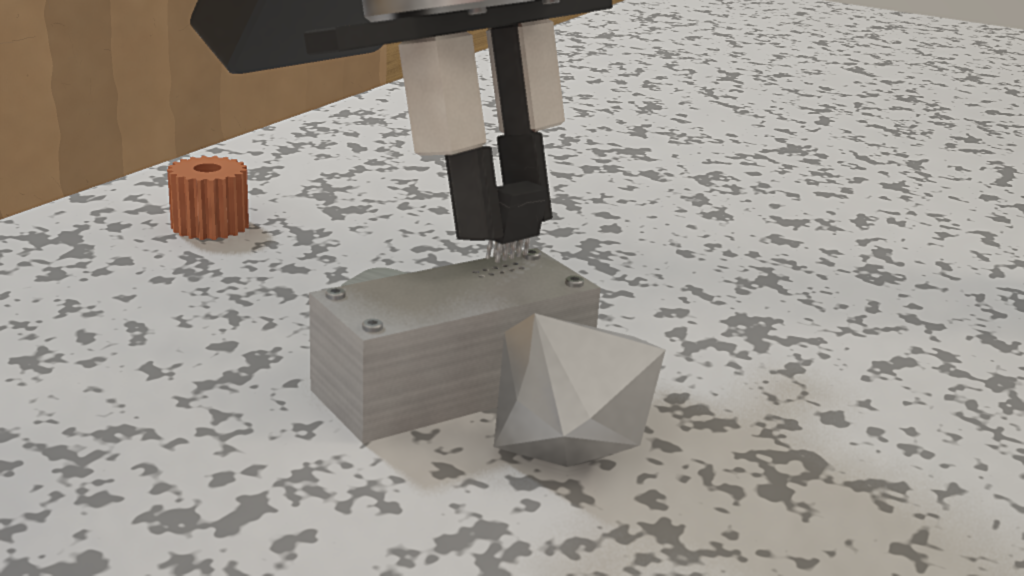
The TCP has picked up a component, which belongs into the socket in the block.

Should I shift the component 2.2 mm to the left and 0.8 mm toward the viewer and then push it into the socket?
No. Swing the component's back end 7° to the left and 4° toward the viewer, pivoting on its leading end. Twist it 20° clockwise, as seen from its back end. Then make that move, and push it straight in.

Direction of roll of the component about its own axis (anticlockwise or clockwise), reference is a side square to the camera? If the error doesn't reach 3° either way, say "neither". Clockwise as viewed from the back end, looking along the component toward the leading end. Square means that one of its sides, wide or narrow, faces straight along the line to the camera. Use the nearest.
Clockwise

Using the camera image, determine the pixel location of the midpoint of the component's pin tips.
(506, 256)

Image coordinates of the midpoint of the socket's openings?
(498, 269)

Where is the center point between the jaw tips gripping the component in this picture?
(505, 229)

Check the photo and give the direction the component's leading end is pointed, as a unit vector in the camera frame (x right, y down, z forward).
[-0.18, 0.92, 0.34]

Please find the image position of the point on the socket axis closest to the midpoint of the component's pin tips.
(499, 256)

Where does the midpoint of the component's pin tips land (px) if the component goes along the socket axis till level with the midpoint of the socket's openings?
(505, 269)
